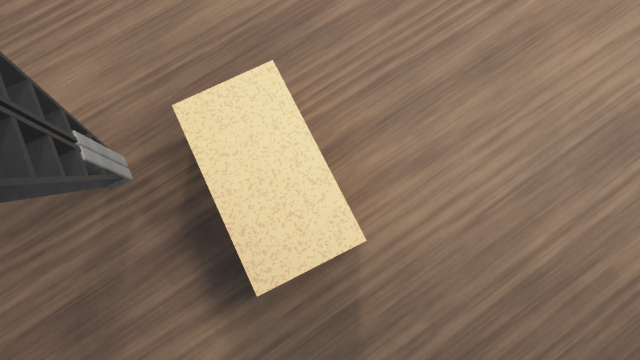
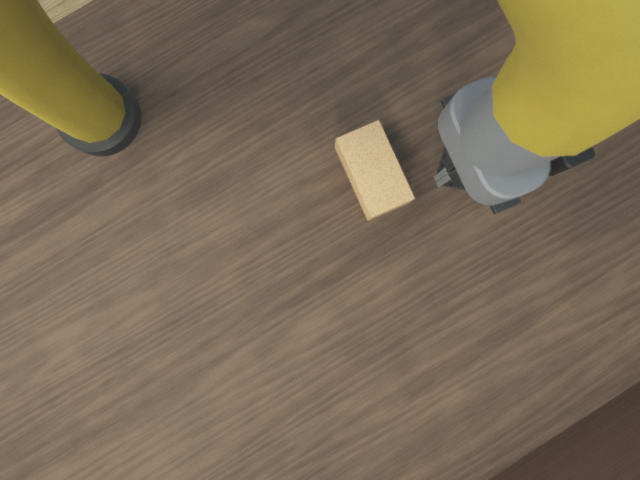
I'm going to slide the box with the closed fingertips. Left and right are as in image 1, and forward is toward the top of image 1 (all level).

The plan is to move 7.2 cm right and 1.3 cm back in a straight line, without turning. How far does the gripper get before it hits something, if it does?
About 4.5 cm
